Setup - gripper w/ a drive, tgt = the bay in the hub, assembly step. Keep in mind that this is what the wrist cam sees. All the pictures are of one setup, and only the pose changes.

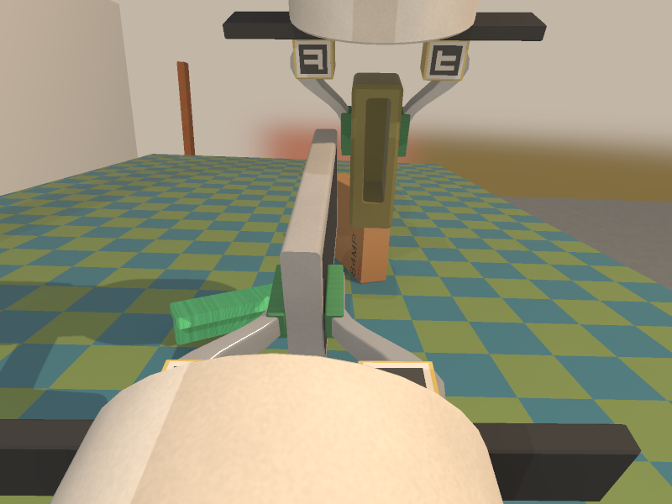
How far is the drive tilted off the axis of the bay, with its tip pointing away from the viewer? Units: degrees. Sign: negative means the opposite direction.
0

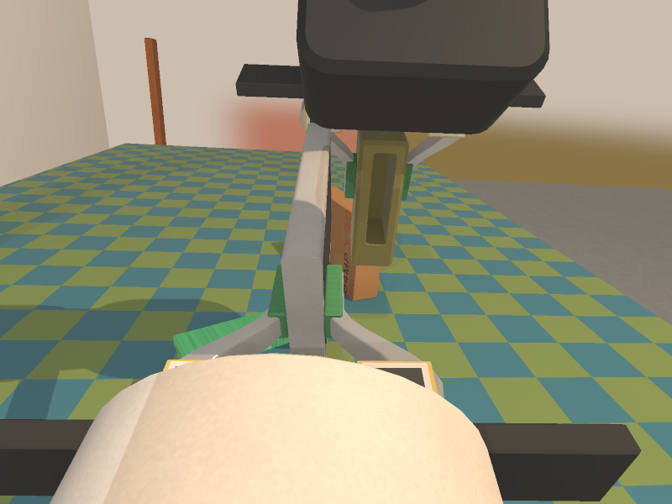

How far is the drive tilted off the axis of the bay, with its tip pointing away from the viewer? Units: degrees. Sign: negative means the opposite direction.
0

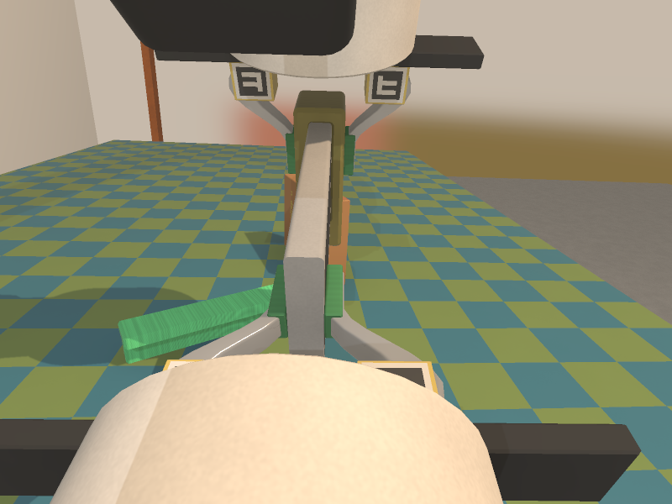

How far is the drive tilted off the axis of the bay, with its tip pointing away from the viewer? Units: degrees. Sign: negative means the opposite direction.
0

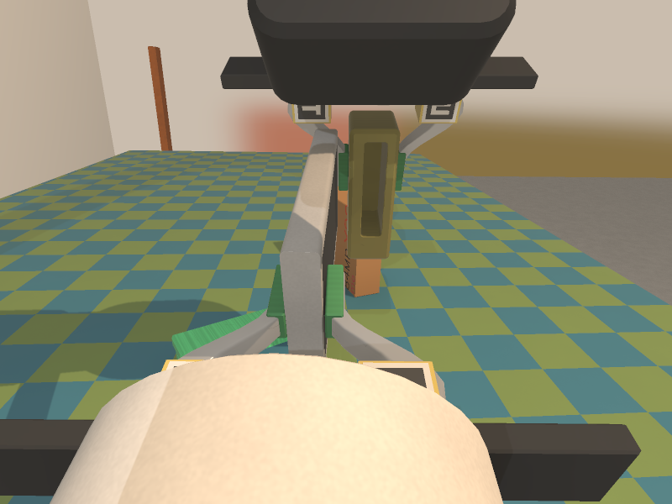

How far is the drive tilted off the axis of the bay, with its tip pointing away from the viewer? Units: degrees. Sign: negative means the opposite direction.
+2

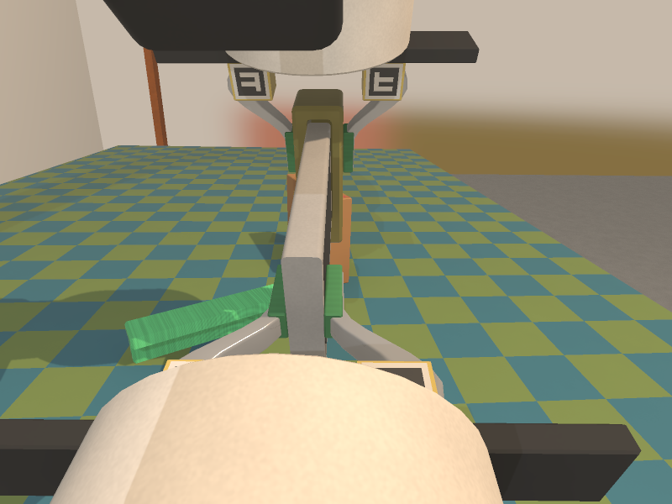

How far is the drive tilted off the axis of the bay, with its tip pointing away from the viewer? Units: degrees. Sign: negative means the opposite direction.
0
